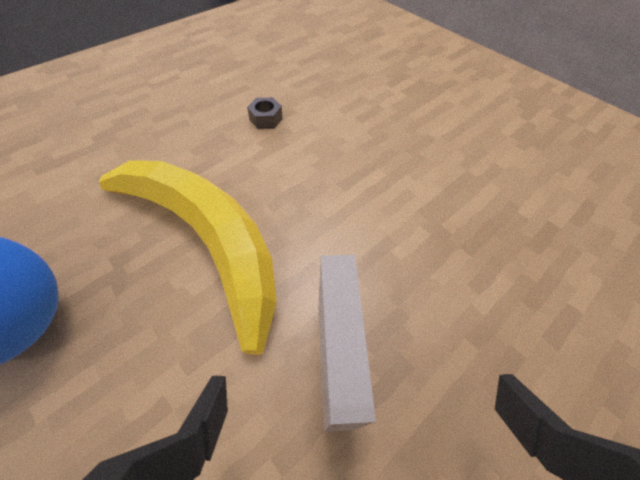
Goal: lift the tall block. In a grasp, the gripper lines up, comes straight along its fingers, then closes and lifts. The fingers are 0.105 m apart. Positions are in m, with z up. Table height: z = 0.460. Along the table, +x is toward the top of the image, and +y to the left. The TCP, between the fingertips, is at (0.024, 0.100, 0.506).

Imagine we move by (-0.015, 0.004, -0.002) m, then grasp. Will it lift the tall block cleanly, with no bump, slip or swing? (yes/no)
yes
